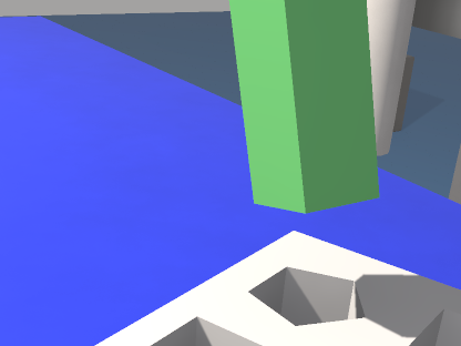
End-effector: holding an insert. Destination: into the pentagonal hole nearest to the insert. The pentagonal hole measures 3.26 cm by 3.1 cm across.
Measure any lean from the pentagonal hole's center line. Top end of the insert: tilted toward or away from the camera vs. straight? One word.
away
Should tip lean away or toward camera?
away
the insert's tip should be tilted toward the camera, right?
no
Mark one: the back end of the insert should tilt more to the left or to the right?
right
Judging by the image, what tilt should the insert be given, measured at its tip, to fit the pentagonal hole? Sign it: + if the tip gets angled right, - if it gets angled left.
-13°
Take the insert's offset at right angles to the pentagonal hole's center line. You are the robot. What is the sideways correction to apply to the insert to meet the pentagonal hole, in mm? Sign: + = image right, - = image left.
+1 mm
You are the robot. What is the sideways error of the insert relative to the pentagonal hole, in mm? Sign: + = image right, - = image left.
-1 mm
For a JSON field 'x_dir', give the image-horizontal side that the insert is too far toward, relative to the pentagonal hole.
left
